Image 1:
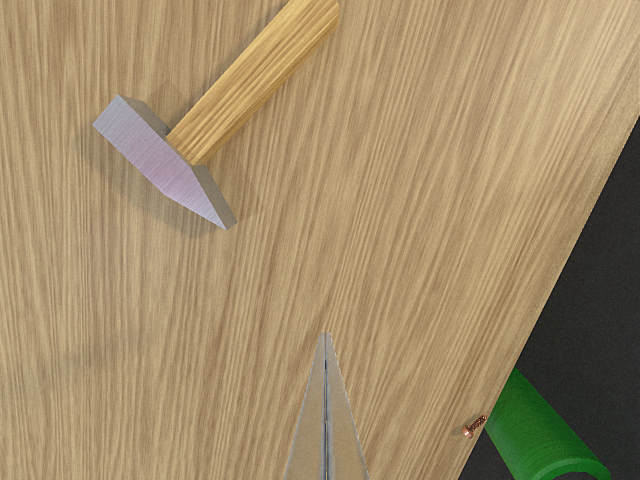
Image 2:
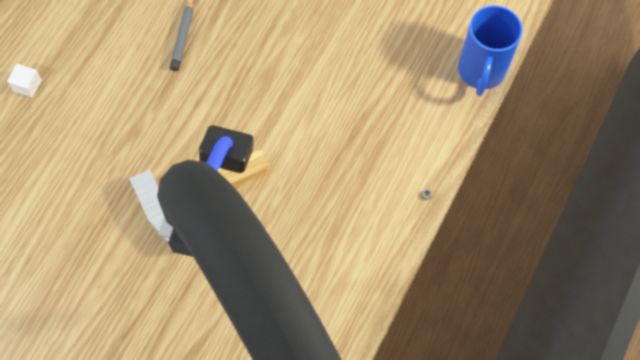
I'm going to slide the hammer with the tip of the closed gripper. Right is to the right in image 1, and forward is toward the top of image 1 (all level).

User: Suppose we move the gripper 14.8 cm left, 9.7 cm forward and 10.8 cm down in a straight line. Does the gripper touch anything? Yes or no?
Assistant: Yes
